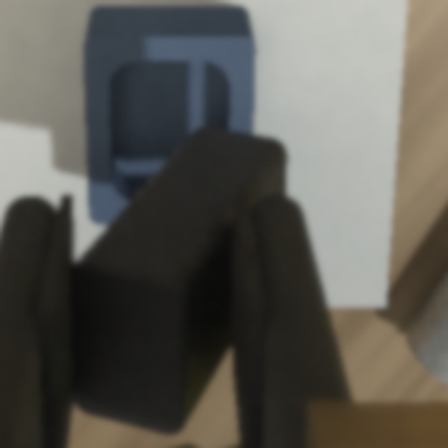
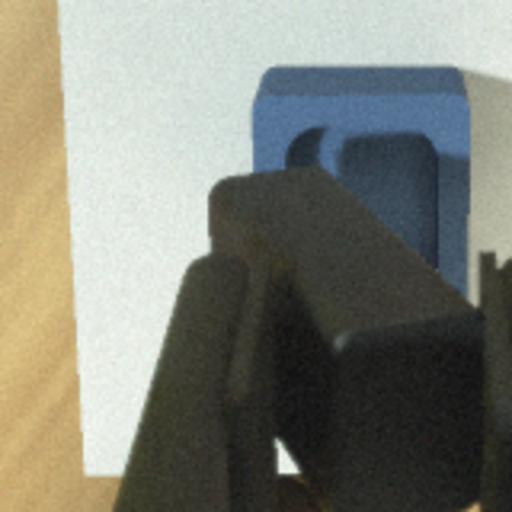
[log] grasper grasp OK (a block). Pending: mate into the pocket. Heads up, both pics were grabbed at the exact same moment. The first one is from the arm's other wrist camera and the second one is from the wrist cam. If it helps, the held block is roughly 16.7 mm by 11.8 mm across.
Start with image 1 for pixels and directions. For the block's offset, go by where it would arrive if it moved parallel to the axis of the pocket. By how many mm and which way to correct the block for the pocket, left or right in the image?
7.9 mm left
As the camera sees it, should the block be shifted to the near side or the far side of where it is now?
the near side
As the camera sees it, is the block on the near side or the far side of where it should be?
the far side
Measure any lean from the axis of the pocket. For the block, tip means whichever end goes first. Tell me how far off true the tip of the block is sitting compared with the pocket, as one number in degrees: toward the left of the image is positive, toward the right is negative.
-21°
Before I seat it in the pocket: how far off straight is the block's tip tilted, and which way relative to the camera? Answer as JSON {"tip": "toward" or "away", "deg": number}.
{"tip": "away", "deg": 3}
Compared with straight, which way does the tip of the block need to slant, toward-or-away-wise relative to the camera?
Toward the camera
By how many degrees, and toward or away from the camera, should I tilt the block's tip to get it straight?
3 degrees, toward the camera.
